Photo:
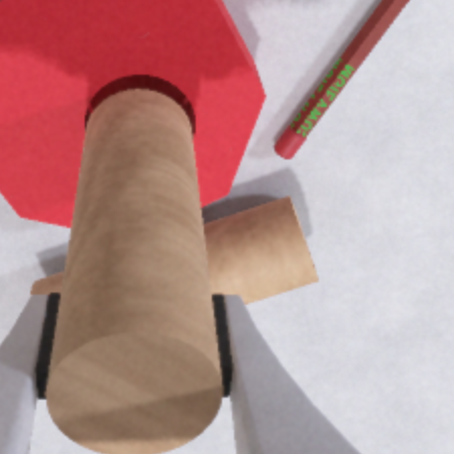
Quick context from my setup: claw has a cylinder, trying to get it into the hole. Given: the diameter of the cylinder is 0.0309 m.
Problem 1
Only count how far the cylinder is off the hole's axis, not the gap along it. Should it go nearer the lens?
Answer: Yes
